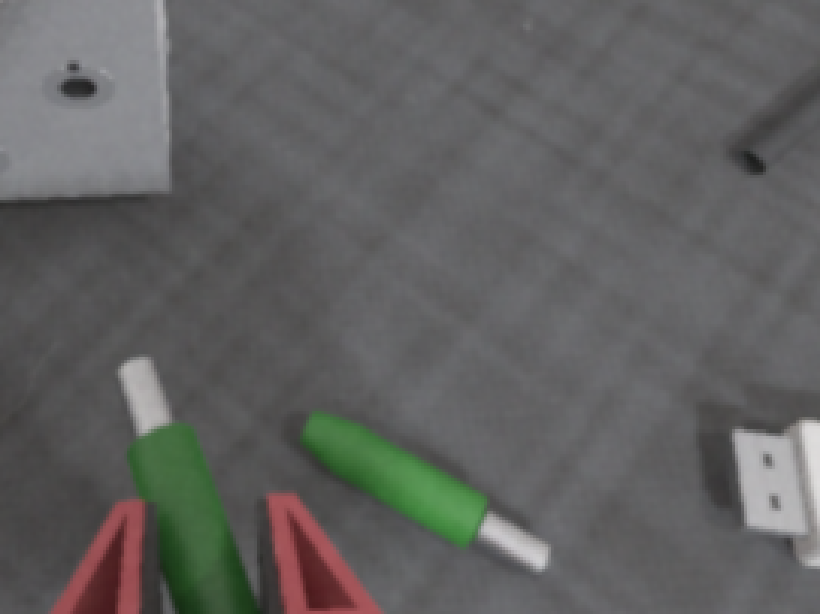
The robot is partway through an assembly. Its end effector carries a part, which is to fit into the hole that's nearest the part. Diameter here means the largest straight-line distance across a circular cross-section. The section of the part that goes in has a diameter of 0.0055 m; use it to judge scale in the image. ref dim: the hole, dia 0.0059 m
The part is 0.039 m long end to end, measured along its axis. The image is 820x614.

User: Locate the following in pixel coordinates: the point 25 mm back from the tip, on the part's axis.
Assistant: (200, 560)
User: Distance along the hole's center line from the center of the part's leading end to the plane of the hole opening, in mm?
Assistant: 46.0 mm
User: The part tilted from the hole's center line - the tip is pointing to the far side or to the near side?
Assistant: far side
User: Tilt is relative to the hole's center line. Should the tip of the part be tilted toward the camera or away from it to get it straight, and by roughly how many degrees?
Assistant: Toward the camera, 13°
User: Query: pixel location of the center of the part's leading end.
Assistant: (134, 366)
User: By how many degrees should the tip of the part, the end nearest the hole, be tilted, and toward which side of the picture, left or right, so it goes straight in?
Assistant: 15° to the right
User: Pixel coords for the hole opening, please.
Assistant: (78, 87)
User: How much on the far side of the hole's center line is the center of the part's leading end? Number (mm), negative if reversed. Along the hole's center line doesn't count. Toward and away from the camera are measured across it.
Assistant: -4.3
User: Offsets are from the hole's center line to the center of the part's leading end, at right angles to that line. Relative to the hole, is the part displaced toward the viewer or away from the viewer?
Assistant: Toward the viewer
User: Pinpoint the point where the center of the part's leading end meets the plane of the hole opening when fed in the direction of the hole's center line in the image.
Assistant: (130, 71)
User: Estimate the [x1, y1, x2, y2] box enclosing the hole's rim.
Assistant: [58, 76, 97, 98]
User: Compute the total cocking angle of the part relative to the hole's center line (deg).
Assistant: 20°
